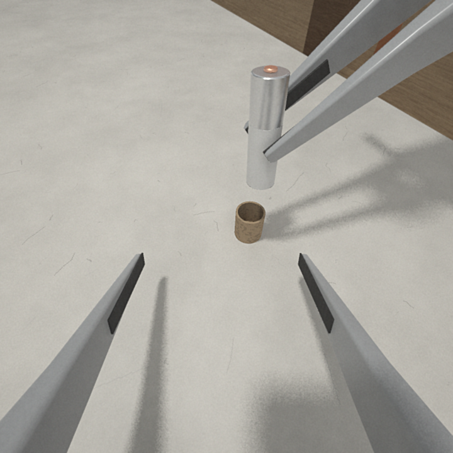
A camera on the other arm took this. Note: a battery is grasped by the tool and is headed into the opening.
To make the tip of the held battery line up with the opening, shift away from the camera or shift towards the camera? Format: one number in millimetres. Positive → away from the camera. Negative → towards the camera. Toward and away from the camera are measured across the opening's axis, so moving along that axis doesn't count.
4

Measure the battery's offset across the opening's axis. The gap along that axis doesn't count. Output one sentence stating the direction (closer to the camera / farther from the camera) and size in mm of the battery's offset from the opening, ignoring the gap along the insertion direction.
The battery is 4 mm closer to the camera.

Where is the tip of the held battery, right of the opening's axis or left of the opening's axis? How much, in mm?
right, 3 mm
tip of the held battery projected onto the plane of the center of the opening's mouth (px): (254, 217)

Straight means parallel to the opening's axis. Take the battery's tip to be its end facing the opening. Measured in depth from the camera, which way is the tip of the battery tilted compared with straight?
Toward the camera

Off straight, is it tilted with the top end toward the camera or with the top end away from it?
Top away
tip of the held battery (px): (260, 181)
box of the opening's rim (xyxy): [237, 202, 263, 222]
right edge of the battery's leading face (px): (274, 182)
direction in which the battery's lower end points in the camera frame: [0.02, 0.67, 0.74]
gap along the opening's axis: 28 mm
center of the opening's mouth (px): (250, 212)
